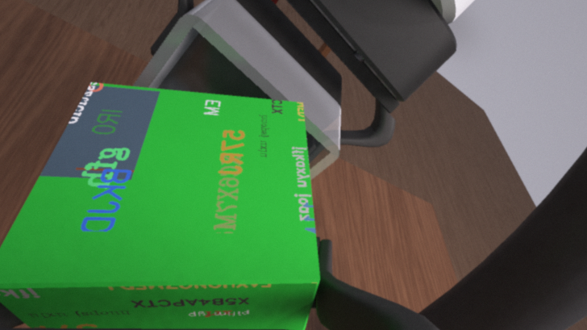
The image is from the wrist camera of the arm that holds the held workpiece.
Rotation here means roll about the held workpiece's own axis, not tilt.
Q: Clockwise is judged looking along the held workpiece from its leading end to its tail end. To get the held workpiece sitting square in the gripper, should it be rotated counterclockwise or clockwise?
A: clockwise

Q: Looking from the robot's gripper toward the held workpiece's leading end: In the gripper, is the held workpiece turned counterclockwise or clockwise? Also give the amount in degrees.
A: clockwise, 11°

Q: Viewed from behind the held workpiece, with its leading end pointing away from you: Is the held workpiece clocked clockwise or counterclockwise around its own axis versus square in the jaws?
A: clockwise

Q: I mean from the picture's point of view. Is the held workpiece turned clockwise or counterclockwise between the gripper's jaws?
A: clockwise
